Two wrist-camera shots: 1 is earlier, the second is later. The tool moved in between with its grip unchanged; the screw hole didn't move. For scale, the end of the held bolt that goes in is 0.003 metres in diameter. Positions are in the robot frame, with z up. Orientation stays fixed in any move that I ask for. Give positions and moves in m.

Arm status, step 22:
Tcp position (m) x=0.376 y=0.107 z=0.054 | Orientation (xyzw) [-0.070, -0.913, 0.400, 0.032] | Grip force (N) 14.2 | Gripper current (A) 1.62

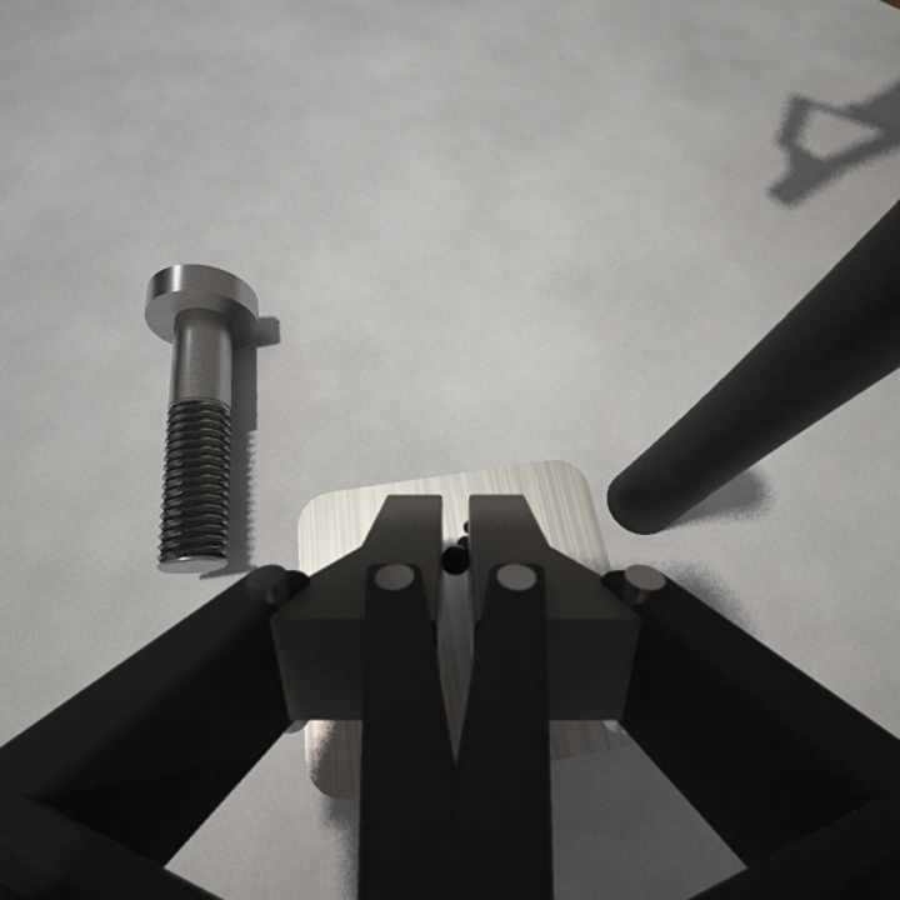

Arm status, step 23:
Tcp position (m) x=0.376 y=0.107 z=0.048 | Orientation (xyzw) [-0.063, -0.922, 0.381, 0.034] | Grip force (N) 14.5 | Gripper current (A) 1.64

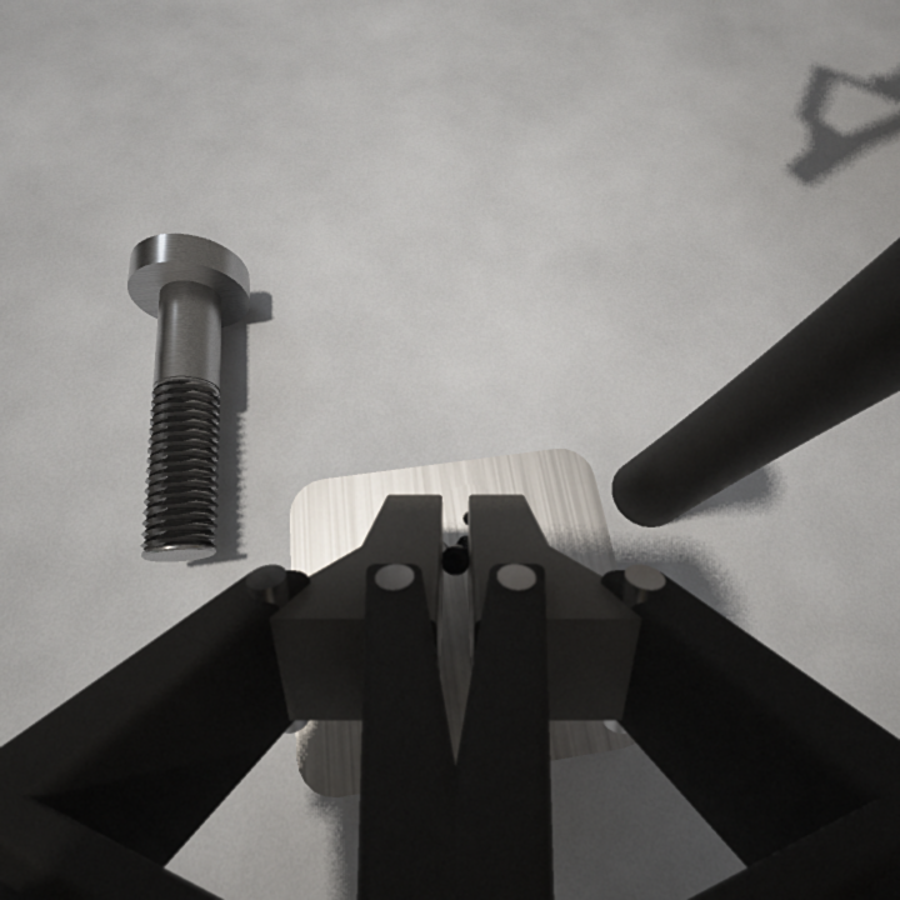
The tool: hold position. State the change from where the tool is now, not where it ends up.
x=0.000 y=0.000 z=0.000
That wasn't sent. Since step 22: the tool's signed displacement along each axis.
x=0.000 y=0.000 z=-0.006
